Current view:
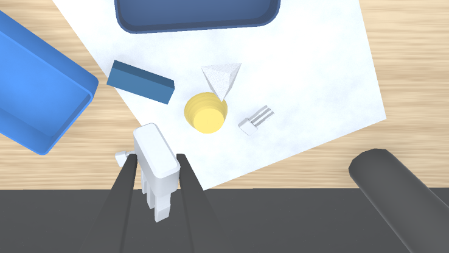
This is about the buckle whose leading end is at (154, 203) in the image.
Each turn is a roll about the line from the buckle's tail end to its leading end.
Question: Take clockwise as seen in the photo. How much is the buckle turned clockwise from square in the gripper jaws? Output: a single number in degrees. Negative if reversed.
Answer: -25

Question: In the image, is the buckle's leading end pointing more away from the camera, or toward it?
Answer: Away
